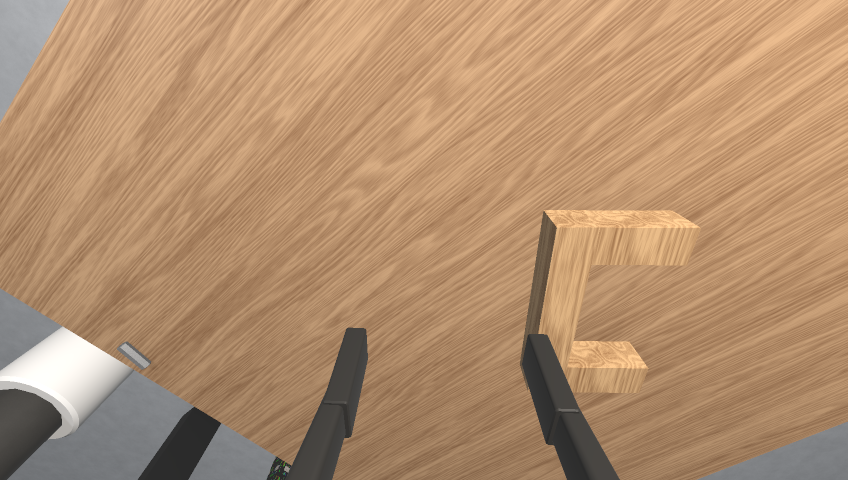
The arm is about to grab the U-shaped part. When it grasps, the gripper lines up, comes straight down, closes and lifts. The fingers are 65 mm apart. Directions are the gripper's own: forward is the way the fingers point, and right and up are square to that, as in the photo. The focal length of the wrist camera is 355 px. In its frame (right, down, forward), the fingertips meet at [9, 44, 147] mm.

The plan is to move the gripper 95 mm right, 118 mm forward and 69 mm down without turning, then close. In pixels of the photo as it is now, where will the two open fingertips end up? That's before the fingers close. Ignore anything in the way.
[513, 310] and [595, 312]

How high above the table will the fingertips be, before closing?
20 mm

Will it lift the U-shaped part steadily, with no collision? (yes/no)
yes

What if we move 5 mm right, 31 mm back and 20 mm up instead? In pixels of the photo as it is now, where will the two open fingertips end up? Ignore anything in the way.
[364, 366] and [573, 373]

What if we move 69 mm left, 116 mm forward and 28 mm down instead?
[300, 259] and [388, 262]

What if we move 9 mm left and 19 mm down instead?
[348, 376] and [497, 381]

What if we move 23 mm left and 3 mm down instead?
[312, 348] and [468, 353]
